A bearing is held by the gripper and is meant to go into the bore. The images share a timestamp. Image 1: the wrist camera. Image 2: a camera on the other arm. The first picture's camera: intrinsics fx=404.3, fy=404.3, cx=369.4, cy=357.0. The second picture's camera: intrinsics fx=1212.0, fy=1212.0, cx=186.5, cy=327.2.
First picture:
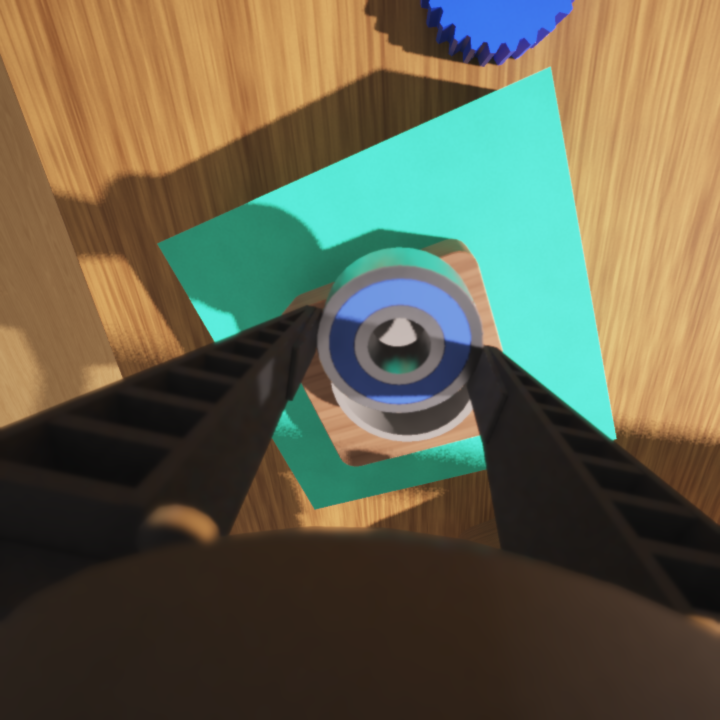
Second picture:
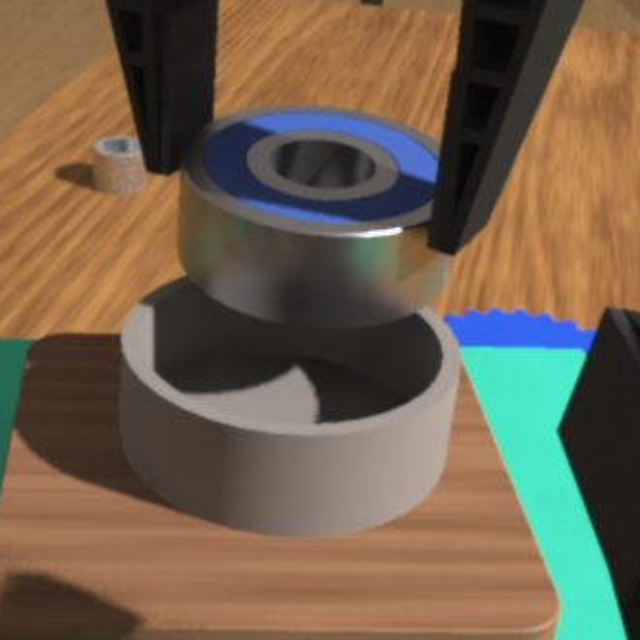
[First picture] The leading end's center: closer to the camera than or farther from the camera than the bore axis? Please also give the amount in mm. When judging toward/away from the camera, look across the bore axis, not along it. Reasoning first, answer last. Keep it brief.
The first picture: leading end at (397, 321), bore at (405, 379)
The second picture: leading end at (311, 251), bore at (290, 338)
Let g be the gap along the axis, d the offset away from the first picture's camera, and s the offset to the right in the first picture
s ≈ -2.8 mm
In the first picture it looks -16.7 mm out along the axis: 0.48 g + 0.88 d + 0.02 s = -16.7
In the second picture it looks 13.8 mm out along the axis: 0.87 g - 0.49 d - 0.12 s = 13.8
Solving: g = 3.7 mm, d = -20.9 mm
Final answer: 20.9 mm closer
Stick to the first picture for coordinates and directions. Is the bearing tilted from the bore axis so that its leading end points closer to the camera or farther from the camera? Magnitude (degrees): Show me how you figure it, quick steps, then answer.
Leading end at (397, 321)
10 mm back along its center line: (398, 337)
If it were straight, that would be at (397, 334)
The difference has a component of 2.6 px farther from the camera
At about 3.48 px/mm, that's 2.6 / 3.48 = 0.7 mm
Its back end leans asin(0.7 / 10) = 4° that way, so its leading end points closer to the camera
Final answer: 4° closer
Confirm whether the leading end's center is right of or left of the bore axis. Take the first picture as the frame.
left
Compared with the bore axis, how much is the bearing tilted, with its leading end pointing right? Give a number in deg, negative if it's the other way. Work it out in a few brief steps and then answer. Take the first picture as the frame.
Leading end at (397, 321)
10 mm back along its center line: (398, 337)
If it were straight, that would be at (397, 334)
The difference has a component of 1.6 px right
At about 3.78 px/mm, that's 1.6 / 3.78 = 0.4 mm
Its back end leans asin(0.4 / 10) = 2° that way, so its leading end points left
Final answer: -2
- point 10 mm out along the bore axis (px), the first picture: (405, 396)
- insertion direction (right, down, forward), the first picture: [0.08, -0.43, 0.90]
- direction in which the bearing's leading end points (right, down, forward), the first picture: [0.04, -0.50, 0.86]
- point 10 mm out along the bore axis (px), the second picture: (295, 276)
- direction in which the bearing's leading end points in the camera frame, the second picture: [-0.04, 0.82, 0.57]
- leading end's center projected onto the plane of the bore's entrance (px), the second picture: (309, 273)
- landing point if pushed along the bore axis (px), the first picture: (398, 316)
